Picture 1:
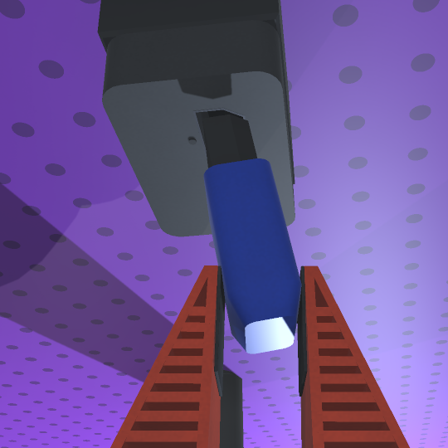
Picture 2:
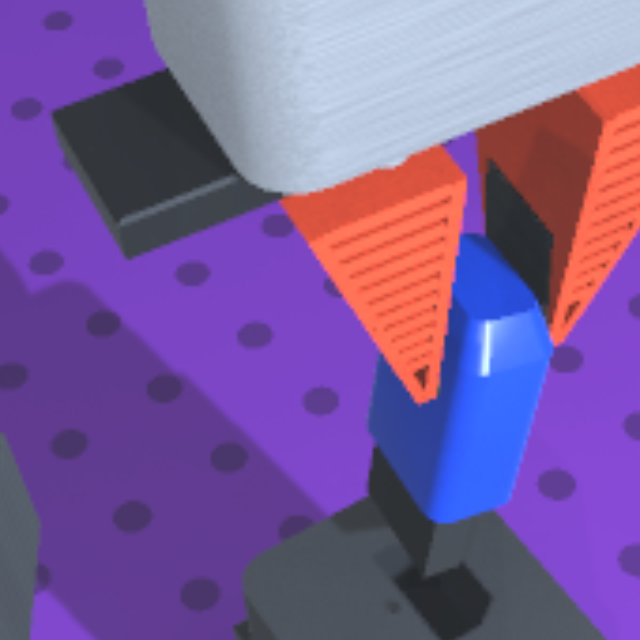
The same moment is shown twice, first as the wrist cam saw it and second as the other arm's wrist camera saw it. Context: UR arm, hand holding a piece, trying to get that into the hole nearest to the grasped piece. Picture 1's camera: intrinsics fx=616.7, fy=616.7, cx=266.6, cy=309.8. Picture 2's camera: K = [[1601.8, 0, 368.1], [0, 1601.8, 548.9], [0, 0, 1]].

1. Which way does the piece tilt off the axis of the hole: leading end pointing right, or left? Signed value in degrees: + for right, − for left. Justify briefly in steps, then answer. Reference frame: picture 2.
Leading end at (423, 524)
50 mm back along its center line: (475, 290)
If it were straight, that would be at (426, 311)
The difference has a component of 49.4 px right
At about 7.34 px/mm, that's 49.4 / 7.34 = 6.7 mm
Its rear end leans asin(6.7 / 50) = 8° that way, so its leading end points left
Answer: -8
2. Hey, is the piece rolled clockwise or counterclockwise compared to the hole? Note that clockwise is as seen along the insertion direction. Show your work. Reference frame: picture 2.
Across its leading end, its midline runs from (394, 533) to (451, 515)
Matched to the hole, that would run from (395, 536) to (450, 512)
So it's rolled about 6° clockwise
Answer: Clockwise
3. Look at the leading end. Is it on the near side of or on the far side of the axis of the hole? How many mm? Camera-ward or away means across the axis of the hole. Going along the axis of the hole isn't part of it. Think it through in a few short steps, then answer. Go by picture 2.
Picture 2: leading end at (423, 524), hole at (438, 583)
Picture 1: leading end at (227, 143), hole at (224, 137)
Let g be the gap along the axis, d the offset away from picture 2's camera, and s the offset to the right in picture 2
s ≈ -2.7 mm
In picture 2 it looks 9.5 mm out along the axis: 0.55 g + 0.84 d + 0.01 s = 9.5
In picture 1 it looks 1.3 mm out along the axis: 0.76 g - 0.58 d + 0.29 s = 1.3
Solving: g = 7.6 mm, d = 6.4 mm
Answer: Far side, 6.4 mm
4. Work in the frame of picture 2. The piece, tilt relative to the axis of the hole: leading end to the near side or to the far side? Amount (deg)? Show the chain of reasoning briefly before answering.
Leading end at (423, 524)
50 mm back along its center line: (475, 290)
If it were straight, that would be at (426, 311)
The difference has a component of 25.4 px to the far side
At about 5.42 px/mm, that's 25.4 / 5.42 = 4.7 mm
Its rear end leans asin(4.7 / 50) = 5° that way, so its leading end points to the near side
Answer: Near side, 5 degrees
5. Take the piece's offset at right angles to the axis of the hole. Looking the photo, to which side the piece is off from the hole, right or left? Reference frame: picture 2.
Left
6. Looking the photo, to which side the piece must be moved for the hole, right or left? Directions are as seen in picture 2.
Right
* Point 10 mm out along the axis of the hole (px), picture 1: (225, 168)
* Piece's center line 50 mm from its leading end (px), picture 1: (267, 324)
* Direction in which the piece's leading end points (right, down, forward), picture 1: [-0.20, -0.88, 0.42]
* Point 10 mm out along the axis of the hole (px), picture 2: (439, 549)
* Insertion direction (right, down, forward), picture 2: [0.02, 0.56, 0.83]
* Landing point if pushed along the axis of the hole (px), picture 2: (422, 550)
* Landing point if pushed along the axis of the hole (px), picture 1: (226, 119)
